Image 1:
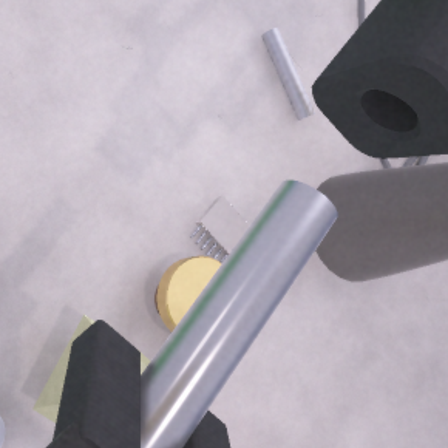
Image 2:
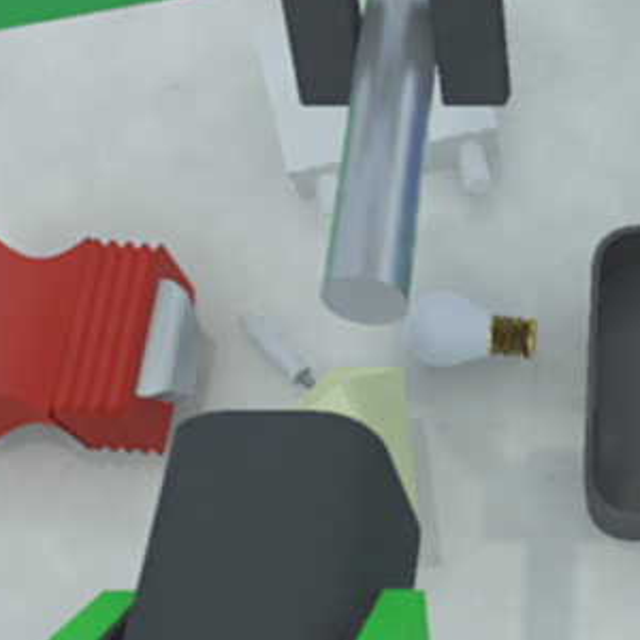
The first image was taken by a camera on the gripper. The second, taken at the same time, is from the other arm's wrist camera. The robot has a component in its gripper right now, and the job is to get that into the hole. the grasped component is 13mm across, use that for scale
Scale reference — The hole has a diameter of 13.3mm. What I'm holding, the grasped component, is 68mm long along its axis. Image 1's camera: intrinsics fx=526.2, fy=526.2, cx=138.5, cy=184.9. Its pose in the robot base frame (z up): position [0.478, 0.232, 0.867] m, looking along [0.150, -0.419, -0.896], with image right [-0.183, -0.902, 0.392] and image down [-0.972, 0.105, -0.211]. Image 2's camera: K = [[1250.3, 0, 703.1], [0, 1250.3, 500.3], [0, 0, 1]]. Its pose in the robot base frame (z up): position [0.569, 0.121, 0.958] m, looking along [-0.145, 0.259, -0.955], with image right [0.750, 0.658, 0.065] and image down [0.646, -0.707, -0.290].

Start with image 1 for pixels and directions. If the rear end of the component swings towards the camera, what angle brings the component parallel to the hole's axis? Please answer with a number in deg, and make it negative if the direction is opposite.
-3.6
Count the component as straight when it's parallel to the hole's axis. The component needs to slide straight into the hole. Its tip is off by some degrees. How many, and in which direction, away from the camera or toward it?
3.6 degrees, away from the camera.
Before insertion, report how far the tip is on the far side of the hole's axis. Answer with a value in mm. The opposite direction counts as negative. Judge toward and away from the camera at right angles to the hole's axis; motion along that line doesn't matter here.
-5.2
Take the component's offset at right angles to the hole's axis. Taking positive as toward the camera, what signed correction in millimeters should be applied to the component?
-5.2 mm
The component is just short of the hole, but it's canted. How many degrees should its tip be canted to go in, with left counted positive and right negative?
-2.1°
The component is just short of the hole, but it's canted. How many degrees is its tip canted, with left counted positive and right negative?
+2.1°
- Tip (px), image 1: (307, 201)
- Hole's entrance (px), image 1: (384, 115)
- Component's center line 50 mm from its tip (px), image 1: (159, 412)
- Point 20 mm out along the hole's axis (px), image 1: (334, 182)
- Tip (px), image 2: (364, 301)
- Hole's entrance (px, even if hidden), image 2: (312, 481)
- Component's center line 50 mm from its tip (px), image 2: (398, 52)
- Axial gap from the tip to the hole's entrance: 29.3 mm
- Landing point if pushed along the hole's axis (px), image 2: (336, 468)
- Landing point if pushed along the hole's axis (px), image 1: (385, 99)
